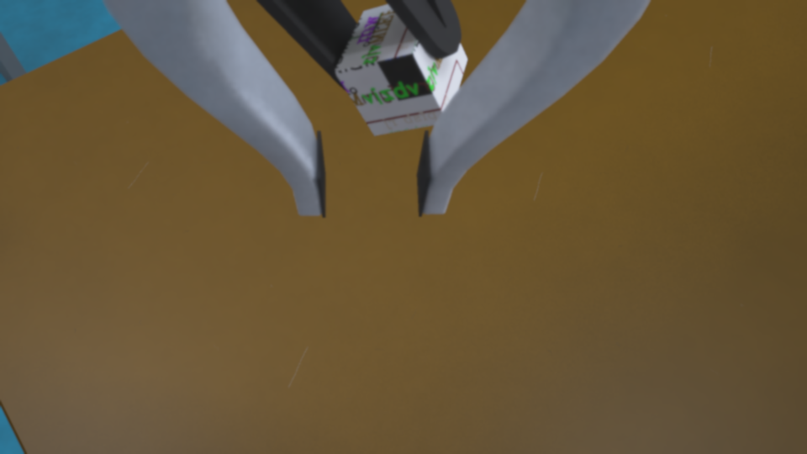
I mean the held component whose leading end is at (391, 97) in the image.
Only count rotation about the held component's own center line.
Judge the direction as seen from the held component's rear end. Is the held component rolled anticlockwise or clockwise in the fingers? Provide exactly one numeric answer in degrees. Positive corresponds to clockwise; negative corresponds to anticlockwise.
-10
